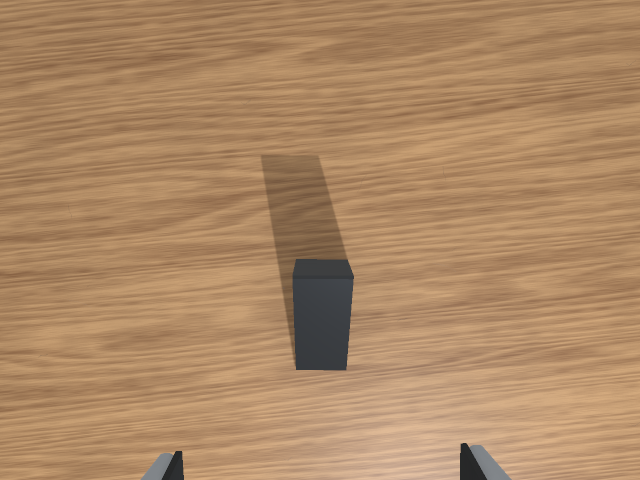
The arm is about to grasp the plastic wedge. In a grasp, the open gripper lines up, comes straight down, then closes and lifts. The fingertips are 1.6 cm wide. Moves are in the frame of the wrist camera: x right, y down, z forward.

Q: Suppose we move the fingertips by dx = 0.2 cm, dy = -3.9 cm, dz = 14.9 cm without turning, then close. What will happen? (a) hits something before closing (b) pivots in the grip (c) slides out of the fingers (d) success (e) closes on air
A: d
